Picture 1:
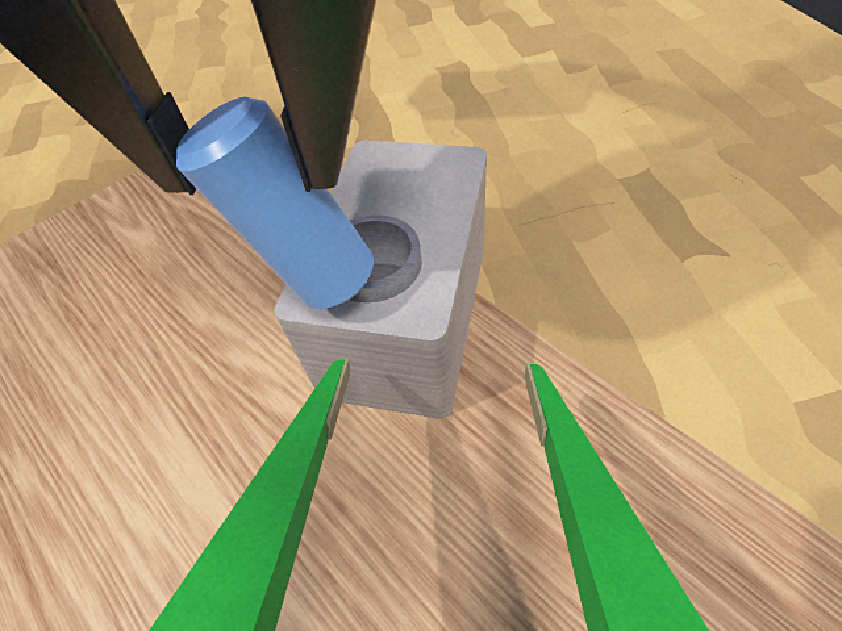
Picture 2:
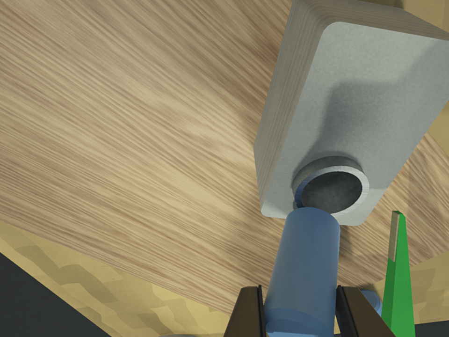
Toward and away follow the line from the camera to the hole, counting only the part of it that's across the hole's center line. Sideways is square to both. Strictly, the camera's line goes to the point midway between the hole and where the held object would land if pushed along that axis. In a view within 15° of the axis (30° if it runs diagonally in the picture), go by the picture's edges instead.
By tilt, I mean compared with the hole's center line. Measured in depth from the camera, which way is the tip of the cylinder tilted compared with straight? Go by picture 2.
Away from the camera

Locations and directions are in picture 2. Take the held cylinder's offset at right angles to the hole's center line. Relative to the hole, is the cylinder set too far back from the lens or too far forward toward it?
Too far back from the lens, 9.9 mm.

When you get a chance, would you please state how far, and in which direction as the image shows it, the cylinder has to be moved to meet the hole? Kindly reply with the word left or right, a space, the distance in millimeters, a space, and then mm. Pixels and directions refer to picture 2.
right 9.8 mm

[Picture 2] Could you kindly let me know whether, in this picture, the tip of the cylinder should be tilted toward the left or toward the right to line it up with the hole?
The tip should be tilted toward the left.
